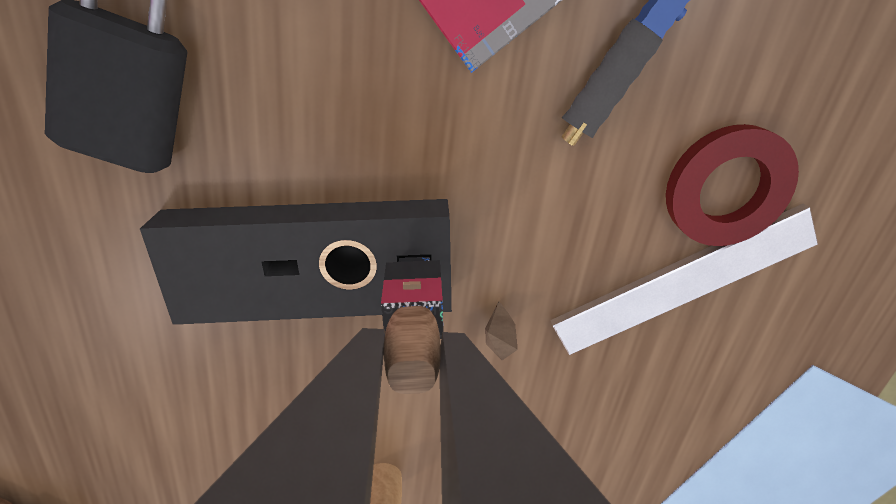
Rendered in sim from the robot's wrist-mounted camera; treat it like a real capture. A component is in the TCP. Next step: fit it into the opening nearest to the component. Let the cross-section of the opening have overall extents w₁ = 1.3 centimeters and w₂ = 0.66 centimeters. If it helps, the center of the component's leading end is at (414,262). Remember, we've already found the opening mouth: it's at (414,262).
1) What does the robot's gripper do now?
It's lined up and straight, so guide it straight in.

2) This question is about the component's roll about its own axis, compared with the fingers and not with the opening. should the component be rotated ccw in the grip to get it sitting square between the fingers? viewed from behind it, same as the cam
no

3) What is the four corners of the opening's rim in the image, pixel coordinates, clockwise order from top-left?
(396,255), (431,254), (432,269), (397,270)

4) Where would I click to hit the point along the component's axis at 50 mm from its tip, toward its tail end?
(412,348)

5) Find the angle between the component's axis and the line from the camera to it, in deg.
30°

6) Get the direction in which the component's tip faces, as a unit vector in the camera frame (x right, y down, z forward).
[-0.06, -0.47, 0.88]

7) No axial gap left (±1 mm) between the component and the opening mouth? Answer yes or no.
yes

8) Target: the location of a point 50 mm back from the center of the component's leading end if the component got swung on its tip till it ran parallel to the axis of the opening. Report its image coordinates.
(412,348)
